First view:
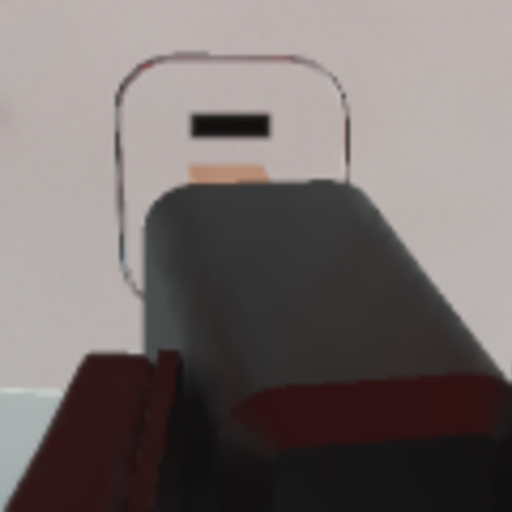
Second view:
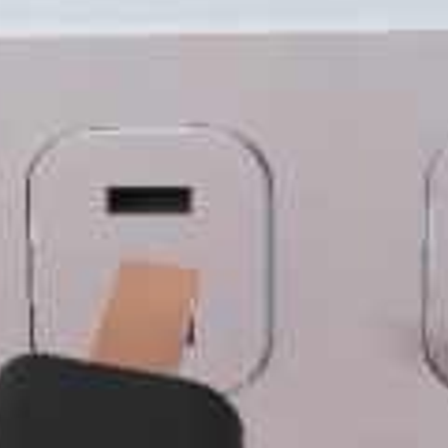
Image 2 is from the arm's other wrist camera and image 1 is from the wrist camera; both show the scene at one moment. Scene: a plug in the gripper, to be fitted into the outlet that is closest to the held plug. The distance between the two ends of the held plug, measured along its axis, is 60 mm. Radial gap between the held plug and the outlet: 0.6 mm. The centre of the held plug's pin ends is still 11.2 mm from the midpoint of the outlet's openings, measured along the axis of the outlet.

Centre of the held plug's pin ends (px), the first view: (222, 237)
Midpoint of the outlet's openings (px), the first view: (232, 189)
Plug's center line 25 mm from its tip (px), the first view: (272, 345)
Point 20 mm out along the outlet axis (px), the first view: (213, 262)
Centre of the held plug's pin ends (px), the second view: (158, 340)
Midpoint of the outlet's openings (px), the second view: (150, 266)
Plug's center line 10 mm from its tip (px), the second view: (137, 422)
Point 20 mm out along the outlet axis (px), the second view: (166, 424)
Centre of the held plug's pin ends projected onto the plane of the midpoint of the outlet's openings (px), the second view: (150, 257)
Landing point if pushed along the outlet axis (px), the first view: (233, 198)
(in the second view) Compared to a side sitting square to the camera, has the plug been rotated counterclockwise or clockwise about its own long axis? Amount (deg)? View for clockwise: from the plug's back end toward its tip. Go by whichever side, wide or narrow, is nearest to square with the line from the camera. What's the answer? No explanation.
11° counterclockwise
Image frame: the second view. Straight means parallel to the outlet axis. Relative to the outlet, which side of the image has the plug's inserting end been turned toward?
Right
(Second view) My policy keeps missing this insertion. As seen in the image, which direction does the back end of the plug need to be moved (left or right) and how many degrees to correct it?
Right, 13 degrees
